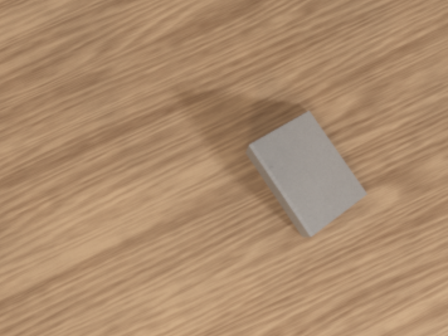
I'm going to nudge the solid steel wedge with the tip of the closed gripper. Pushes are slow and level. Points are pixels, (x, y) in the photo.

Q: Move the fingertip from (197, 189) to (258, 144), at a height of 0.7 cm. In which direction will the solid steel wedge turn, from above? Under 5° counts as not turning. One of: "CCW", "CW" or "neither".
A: CW
